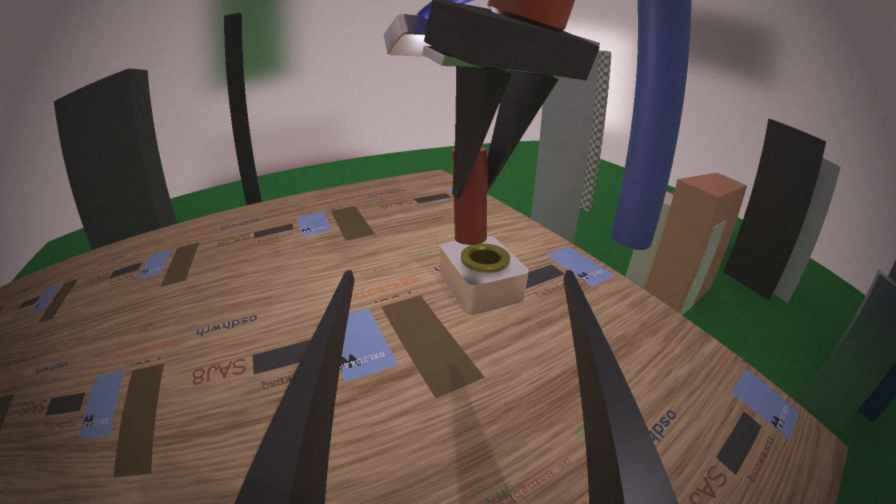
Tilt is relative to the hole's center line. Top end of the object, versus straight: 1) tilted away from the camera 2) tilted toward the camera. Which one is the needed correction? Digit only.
2
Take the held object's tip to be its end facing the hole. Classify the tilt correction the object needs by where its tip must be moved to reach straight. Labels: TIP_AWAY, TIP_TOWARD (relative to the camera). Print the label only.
TIP_AWAY
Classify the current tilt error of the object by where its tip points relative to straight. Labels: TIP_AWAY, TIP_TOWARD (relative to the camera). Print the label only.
TIP_TOWARD
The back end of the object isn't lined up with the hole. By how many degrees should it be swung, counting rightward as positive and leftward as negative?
+3°
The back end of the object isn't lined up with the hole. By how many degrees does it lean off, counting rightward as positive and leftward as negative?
-3°
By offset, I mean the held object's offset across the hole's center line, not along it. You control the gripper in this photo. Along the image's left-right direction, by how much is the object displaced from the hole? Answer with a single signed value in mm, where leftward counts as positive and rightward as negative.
+14.0 mm
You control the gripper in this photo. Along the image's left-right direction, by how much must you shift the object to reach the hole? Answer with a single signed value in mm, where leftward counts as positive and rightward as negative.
-14.0 mm
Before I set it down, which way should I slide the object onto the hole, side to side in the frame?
Right
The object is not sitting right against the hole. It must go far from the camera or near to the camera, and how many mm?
Far from the camera, by 6.5 mm.
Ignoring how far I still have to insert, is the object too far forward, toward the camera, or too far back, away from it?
It's too far forward.
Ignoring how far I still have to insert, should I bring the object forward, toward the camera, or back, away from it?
I should bring it back.
